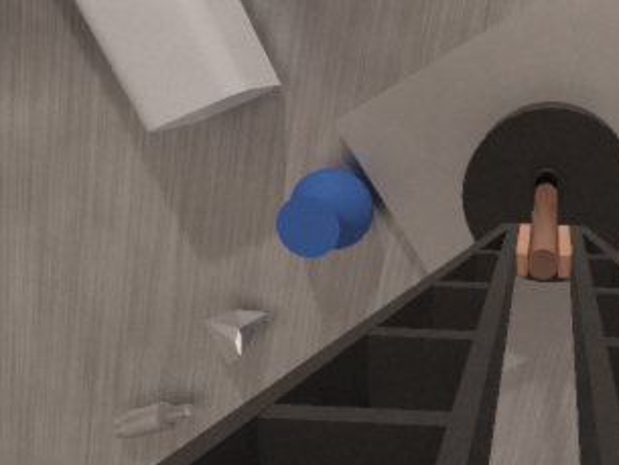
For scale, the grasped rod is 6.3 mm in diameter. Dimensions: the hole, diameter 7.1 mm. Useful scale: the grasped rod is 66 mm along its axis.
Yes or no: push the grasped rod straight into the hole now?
Yes. It's lined up and straight, so guide it straight in.
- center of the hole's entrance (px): (546, 184)
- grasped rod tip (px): (546, 194)
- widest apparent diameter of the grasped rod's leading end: 21 px
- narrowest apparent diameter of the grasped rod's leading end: 21 px
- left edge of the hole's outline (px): (535, 184)
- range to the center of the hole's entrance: 21.4 cm
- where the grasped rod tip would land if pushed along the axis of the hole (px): (546, 184)
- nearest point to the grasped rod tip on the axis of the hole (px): (546, 193)
